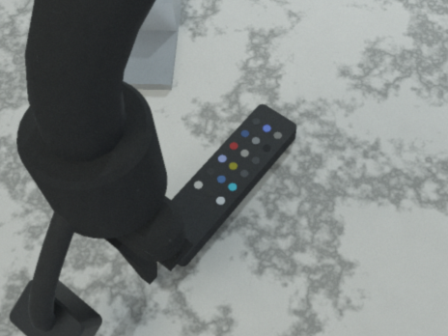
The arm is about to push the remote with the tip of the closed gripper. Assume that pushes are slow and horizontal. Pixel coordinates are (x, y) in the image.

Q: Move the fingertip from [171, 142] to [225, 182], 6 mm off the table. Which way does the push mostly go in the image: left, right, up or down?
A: right

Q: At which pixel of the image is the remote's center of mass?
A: [224, 180]

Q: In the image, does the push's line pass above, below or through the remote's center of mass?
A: Through it

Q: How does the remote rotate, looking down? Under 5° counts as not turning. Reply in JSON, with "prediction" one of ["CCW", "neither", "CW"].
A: {"prediction": "neither"}
